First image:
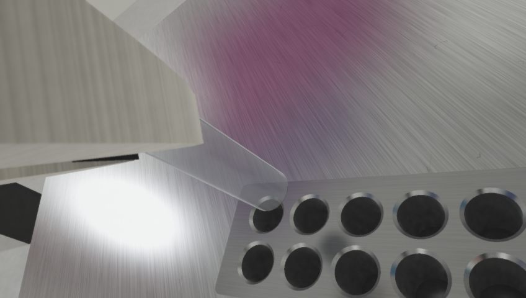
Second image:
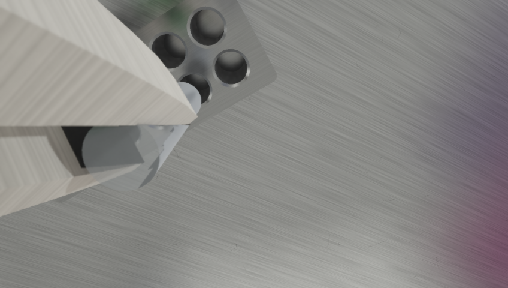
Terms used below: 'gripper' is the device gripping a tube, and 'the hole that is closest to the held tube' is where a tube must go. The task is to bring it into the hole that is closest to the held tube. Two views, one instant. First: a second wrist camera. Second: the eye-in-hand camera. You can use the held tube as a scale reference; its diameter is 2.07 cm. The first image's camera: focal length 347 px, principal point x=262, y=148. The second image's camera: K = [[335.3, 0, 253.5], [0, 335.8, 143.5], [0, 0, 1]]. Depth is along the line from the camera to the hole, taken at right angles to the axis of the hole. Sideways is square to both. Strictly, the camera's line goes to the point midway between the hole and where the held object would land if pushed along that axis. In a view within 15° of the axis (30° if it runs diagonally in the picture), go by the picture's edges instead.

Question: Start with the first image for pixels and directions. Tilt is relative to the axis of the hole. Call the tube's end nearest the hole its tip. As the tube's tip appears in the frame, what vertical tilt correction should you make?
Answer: Tip tilted down

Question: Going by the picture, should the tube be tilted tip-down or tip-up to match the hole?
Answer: tip-down

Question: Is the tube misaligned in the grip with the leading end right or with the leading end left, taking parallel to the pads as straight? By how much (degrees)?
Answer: right, 10°

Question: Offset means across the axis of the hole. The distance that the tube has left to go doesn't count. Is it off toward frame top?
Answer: No

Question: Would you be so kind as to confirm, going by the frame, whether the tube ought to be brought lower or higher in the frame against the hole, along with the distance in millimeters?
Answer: Higher, 4 mm

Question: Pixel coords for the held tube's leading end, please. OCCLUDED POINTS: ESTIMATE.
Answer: x=270, y=190

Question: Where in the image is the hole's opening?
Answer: x=308, y=214

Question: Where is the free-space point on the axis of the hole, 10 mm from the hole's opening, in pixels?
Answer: x=301, y=206

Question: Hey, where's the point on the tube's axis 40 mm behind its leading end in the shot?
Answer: x=215, y=159

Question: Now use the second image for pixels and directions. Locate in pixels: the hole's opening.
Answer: x=193, y=90

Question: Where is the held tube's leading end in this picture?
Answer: x=182, y=100

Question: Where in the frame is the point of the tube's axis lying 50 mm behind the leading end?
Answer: x=162, y=119

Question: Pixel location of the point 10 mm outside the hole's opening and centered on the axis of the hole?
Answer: x=192, y=94

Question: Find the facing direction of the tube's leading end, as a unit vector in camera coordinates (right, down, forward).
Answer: [-0.03, -0.27, 0.96]

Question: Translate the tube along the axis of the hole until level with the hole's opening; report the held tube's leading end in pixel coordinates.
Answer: x=190, y=84

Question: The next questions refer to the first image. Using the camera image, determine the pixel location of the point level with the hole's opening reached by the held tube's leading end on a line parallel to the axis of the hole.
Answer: x=306, y=222

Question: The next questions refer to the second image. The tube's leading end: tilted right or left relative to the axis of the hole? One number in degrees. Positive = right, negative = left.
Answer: 5

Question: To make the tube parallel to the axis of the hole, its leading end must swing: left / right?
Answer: left

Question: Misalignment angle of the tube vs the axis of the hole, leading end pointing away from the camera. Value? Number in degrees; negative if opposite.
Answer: 6

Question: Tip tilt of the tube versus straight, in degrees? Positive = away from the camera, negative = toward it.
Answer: +6°
